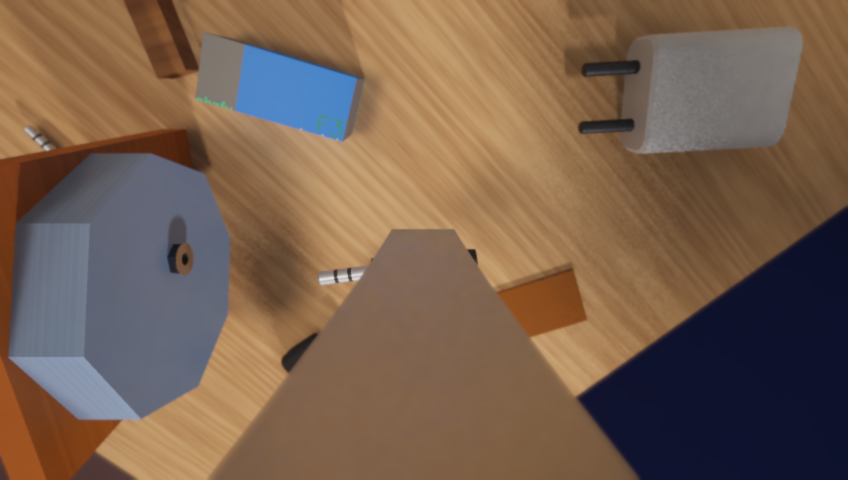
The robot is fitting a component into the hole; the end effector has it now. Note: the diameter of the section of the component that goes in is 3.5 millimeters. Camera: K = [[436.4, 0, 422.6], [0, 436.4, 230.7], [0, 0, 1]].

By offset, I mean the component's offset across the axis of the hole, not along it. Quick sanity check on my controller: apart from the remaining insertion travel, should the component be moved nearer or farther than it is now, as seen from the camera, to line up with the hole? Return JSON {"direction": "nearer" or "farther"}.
{"direction": "farther"}
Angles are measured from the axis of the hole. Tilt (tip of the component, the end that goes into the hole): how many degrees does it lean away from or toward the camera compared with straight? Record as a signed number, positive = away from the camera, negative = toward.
3°
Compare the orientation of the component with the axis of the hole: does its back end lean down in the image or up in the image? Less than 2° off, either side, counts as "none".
Up
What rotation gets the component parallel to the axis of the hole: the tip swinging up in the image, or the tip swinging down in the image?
Up
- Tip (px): (319,278)
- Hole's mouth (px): (185,259)
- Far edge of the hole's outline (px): (188,259)
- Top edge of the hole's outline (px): (185,252)
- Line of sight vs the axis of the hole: 61°
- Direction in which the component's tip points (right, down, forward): [-0.99, 0.13, 0.04]
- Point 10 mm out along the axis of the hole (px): (219,259)
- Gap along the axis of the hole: 44 mm
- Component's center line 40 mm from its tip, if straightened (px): (475,278)
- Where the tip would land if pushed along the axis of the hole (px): (148,278)
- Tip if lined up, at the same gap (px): (332,259)
